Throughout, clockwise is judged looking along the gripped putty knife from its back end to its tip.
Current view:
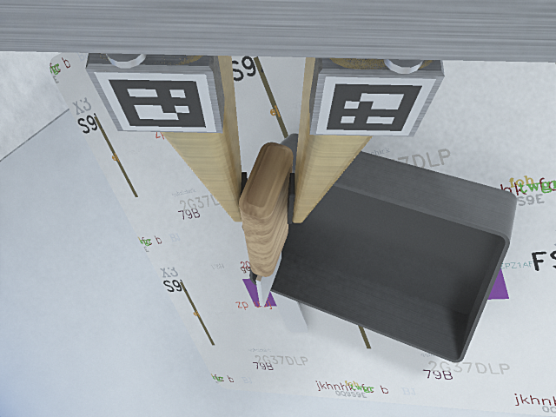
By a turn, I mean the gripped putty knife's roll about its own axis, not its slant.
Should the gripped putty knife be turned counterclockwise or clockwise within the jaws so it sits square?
Counterclockwise

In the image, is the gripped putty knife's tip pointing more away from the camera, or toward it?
Away

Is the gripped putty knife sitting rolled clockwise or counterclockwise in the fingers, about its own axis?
Clockwise
